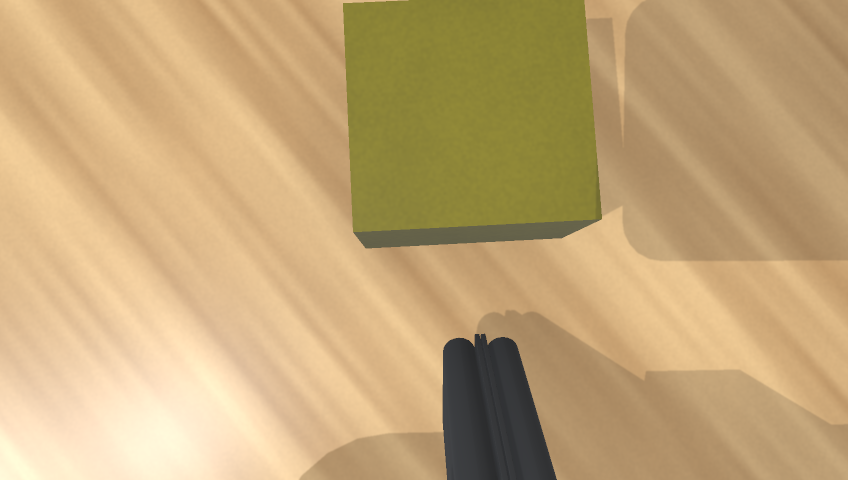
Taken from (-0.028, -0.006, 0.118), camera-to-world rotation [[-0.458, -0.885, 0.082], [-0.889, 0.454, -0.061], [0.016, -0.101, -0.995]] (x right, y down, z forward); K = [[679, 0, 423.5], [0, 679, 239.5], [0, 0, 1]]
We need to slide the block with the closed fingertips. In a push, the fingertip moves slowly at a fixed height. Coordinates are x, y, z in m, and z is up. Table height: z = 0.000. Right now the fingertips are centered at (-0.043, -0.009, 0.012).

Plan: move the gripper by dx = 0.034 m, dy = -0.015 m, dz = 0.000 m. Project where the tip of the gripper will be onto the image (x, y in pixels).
(463, 144)

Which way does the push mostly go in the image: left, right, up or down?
up

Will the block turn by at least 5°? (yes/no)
no
